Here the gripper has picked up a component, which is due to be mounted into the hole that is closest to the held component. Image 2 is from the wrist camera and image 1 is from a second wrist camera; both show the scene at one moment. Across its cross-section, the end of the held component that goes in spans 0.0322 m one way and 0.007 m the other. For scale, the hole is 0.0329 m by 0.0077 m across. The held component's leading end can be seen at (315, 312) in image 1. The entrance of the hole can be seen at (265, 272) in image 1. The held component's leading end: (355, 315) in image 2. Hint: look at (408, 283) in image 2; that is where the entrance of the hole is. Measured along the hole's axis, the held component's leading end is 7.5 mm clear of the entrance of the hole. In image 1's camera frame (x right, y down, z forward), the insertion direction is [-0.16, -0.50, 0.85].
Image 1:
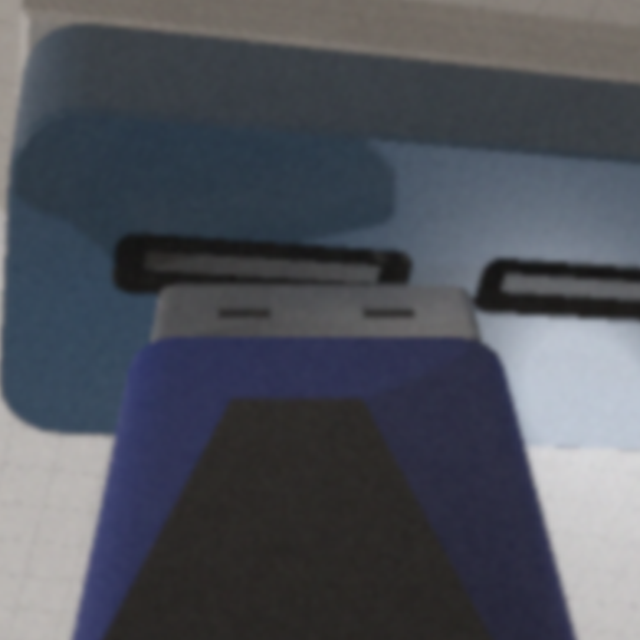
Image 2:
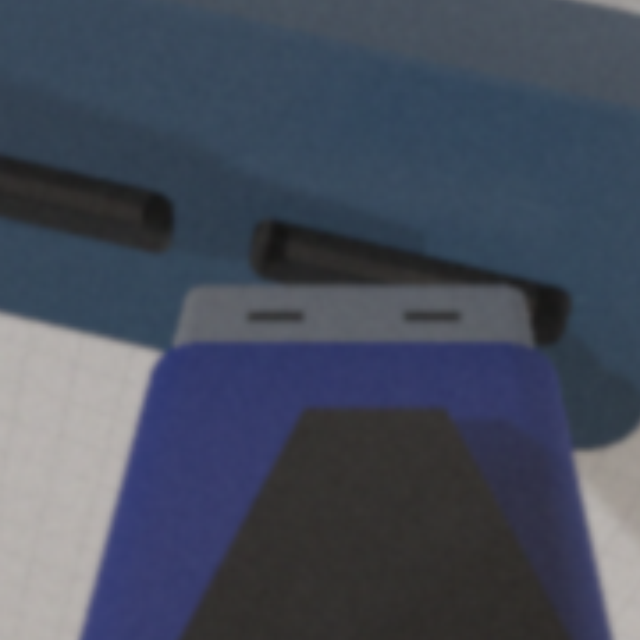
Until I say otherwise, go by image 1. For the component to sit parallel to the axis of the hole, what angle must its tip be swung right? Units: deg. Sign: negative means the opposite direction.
-9

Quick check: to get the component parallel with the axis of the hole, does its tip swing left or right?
left

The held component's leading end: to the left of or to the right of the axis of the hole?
right

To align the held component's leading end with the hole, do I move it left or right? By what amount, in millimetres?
3.8 mm left

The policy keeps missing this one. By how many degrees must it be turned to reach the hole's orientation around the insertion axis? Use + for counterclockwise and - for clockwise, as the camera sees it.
-10°

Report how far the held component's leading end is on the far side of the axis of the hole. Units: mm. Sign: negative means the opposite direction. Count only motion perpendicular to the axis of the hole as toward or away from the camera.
1.7
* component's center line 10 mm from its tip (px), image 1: (316, 373)
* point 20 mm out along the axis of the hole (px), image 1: (295, 385)
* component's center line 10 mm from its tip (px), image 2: (353, 380)
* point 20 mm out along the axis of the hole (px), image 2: (376, 410)
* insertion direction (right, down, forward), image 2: [0.16, -0.51, 0.84]
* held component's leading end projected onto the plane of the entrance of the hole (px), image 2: (368, 273)
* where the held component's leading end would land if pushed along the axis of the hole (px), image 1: (303, 274)

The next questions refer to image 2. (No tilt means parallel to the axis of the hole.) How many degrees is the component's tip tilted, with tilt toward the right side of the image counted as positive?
-9°
